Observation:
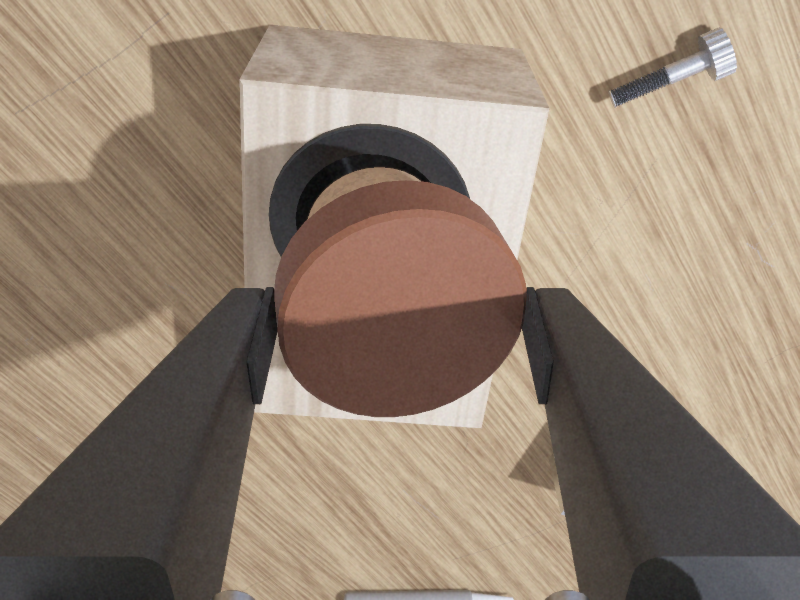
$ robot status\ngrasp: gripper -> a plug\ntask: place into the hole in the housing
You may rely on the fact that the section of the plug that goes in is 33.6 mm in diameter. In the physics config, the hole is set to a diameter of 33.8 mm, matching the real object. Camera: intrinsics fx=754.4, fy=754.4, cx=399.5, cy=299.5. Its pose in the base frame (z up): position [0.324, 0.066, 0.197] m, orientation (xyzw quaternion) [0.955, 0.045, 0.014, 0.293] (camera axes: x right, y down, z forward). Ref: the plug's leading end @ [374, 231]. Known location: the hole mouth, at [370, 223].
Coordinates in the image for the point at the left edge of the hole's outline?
[295, 218]
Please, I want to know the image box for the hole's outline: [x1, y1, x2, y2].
[296, 154, 445, 286]
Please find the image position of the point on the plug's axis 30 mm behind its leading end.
[400, 306]
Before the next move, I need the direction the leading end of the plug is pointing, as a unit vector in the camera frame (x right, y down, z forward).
[-0.19, -0.56, 0.81]
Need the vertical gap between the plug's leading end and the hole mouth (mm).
3.0 mm
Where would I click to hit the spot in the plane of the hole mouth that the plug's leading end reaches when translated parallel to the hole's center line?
[375, 224]
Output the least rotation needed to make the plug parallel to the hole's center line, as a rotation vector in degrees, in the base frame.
[1, -11, 0]
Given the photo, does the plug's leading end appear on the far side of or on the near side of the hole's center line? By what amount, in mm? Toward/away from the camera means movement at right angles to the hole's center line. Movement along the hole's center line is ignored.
far side, 0.1 mm
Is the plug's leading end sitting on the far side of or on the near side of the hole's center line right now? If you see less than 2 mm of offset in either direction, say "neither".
neither
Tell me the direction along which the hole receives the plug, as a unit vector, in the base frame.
[0.00, 0.00, -1.00]
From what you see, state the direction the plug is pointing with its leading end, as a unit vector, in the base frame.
[-0.19, -0.01, -0.98]
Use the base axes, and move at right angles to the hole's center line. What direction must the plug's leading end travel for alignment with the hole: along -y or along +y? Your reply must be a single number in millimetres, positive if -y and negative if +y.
-0.1
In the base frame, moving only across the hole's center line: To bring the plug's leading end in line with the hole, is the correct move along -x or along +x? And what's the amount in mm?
-x, 1.0 mm
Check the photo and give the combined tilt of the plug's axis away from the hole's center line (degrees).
11°
